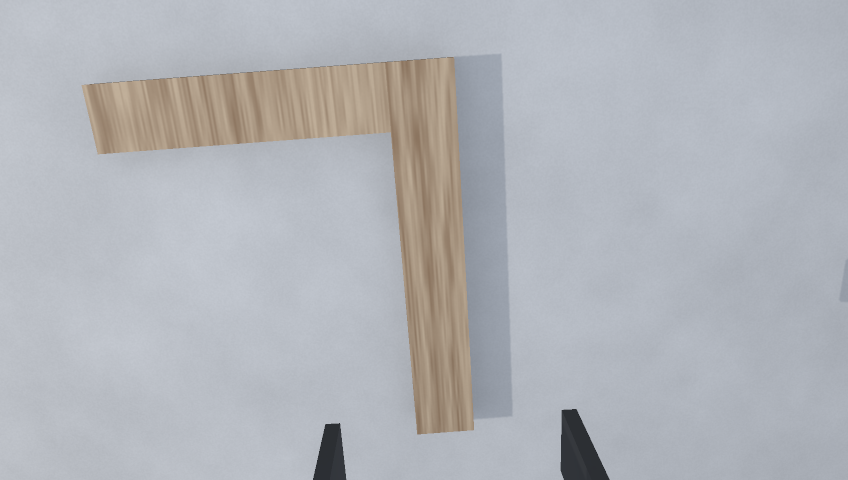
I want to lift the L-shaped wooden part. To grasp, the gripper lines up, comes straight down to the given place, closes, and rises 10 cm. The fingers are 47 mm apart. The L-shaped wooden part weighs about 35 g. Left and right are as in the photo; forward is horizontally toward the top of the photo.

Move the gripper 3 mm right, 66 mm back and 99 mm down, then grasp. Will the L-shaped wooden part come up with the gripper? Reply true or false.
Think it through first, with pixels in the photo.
Open fingertips: [382, 435] and [497, 428]
Their height above the table: 5 mm
Way in: clear.
The fingers overlap it by 6 mm from their tips.
Width at the pads: 21 mm
Once gripped, the pads press on it head-on.
Weight: about 35 g
Center of mass: [359, 200], 98 mm horizontally from the middle of where it's gripped
The pads can hold that.
Answer: true

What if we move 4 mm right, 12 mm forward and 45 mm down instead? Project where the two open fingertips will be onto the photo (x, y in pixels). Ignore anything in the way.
[371, 315] and [537, 305]
